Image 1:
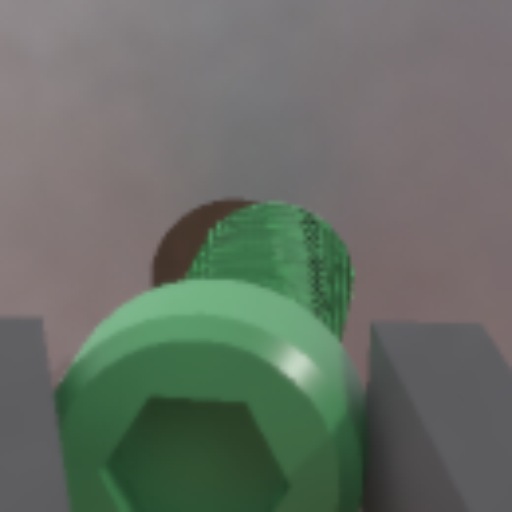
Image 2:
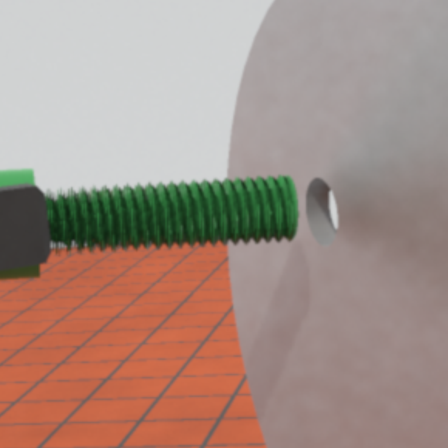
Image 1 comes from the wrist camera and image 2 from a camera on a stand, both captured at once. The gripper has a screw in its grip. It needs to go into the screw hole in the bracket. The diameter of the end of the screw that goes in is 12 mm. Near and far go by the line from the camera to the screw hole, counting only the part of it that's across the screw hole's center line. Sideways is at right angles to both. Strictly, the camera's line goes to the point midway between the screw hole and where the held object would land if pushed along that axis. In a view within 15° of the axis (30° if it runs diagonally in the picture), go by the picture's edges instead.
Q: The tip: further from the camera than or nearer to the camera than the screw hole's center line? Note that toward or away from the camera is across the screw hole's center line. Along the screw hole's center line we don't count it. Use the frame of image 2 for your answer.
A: Nearer
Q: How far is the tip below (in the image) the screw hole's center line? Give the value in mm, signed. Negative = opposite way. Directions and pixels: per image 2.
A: -1.5
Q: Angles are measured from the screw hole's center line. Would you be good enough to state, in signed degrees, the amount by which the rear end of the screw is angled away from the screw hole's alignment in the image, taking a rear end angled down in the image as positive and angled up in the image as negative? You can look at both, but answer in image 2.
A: -5.2°
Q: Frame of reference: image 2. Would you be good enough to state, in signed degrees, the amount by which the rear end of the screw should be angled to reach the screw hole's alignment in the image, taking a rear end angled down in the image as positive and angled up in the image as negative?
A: +5.2°
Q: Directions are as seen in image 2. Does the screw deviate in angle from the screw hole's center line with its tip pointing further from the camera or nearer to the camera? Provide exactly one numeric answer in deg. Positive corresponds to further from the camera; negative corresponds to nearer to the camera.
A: -10.9
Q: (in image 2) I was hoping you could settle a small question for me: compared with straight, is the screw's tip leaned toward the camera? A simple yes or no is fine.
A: Yes
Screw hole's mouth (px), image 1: [231, 277]
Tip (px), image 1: [274, 278]
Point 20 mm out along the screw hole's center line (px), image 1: [260, 355]
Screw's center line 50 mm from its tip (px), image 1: [203, 456]
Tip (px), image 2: [290, 208]
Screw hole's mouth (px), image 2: [321, 212]
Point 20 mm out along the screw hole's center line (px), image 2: [217, 228]
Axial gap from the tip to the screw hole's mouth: 6.9 mm
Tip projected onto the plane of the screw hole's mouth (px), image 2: [326, 202]
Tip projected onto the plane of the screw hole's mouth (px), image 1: [263, 253]
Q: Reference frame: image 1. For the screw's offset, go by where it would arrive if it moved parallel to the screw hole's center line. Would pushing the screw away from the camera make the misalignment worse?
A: No
